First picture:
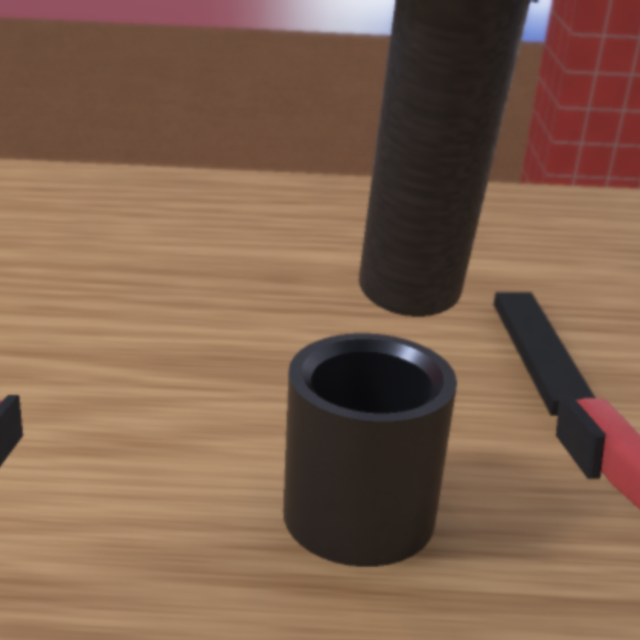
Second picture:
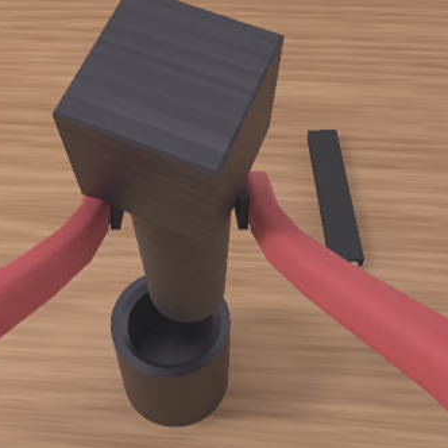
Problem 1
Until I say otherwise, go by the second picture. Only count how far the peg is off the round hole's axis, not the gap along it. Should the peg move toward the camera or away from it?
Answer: away

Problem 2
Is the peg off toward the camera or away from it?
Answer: toward

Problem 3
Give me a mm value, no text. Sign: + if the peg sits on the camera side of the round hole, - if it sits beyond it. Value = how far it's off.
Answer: 1.6

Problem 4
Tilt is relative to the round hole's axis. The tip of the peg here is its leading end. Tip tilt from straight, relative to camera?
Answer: 13° away from the camera.

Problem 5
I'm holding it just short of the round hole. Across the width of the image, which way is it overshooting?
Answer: To the right.

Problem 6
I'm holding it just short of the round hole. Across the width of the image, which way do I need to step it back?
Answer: To the left.
